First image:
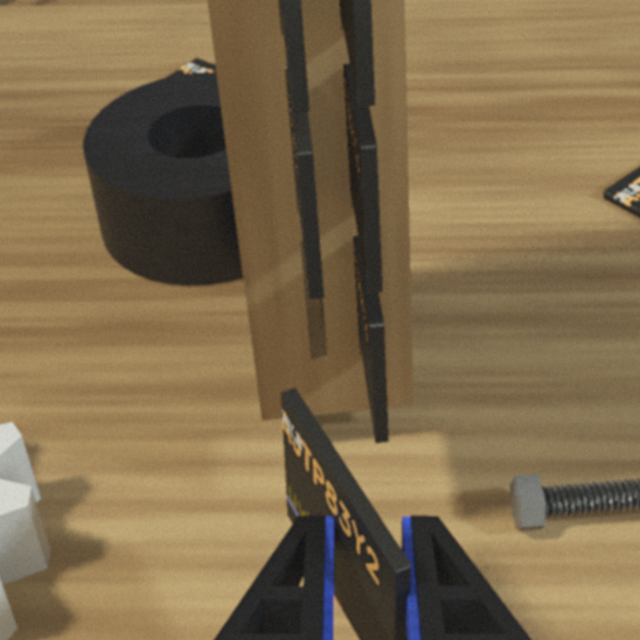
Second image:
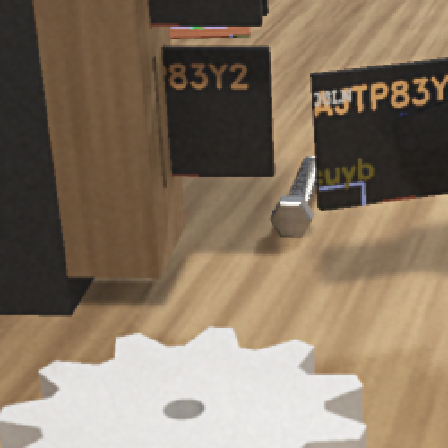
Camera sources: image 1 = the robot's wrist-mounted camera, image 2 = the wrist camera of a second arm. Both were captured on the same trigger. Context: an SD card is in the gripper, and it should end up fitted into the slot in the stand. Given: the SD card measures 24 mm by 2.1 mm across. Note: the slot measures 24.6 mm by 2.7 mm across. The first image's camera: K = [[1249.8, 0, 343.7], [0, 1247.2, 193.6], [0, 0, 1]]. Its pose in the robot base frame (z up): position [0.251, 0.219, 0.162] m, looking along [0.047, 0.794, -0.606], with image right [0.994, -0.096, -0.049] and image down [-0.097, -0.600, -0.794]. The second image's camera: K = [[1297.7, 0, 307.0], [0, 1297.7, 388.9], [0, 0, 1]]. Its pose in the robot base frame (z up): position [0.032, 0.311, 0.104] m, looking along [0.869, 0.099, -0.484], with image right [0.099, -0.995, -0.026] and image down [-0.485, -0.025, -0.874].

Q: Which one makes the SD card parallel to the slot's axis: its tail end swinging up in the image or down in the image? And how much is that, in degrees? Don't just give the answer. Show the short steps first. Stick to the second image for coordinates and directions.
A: Leading end at (315, 143)
10 mm back along its center line: (370, 136)
If it were straight, that would be at (372, 144)
The difference has a component of 7.3 px up in the image
At about 5.85 px/mm, that's 7.3 / 5.85 = 1.2 mm
Its tail end leans asin(1.2 / 10) = 7° that way, so its leading end points down in the image
Final answer: 7° down
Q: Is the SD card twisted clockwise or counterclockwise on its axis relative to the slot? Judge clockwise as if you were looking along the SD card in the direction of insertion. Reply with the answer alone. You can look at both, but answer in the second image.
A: Clockwise
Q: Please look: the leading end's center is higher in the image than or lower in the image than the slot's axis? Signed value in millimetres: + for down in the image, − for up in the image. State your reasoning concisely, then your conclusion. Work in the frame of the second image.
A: Leading end at (315, 143), slot at (160, 125)
Gap along the axis ≈ 28.4 mm
Pushed straight in, it lands at (154, 142)
Its miss has a component of 17.0 px down in the image
Scale that way ≈ 5.74 px/mm
Offset = 17.0 / 5.74 = 3.0 mm
Final answer: 3.0
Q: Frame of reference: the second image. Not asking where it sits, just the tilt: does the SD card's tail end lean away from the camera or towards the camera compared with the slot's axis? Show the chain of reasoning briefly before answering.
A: If it were straight, the SD card would be seen about 84° from end-on
It's seen about 104° from end-on
Its tail end leans 104 - 84 = 20° away from the camera, so its leading end points towards the camera
Final answer: Away
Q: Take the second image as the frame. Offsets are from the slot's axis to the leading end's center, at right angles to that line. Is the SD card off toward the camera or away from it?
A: toward
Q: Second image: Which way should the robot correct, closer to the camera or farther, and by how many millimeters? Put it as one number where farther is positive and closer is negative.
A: +4.8 mm
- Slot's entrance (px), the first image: (314, 301)
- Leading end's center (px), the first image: (290, 452)
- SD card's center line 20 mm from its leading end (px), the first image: (356, 559)
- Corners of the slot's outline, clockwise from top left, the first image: (299, 241), (317, 239), (327, 357), (310, 359)
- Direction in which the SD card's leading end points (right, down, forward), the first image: [-0.44, -0.51, 0.74]
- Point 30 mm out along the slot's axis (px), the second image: (326, 126)
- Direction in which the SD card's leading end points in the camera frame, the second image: [-0.96, 0.16, -0.21]
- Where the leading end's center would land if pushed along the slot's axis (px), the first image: (279, 311)
